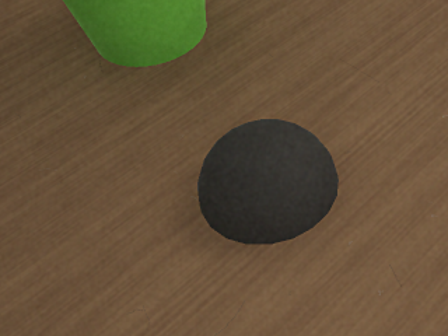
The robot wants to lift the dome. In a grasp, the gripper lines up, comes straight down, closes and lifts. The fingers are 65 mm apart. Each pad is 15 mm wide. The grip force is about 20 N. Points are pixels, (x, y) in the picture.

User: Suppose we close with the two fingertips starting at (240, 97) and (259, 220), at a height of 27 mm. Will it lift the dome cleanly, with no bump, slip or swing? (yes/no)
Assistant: no
